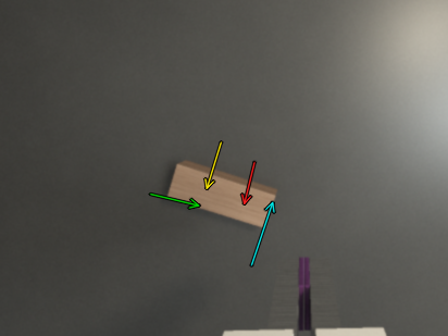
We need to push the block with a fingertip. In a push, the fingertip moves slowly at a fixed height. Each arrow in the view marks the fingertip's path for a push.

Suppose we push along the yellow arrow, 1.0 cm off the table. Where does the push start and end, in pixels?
From (221, 142) to (206, 188)

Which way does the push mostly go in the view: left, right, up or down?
down

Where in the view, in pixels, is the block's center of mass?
(224, 193)

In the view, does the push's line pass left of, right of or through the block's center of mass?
Left of it

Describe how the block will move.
It slides, and turns counterclockwise by about 30° (seen from above).
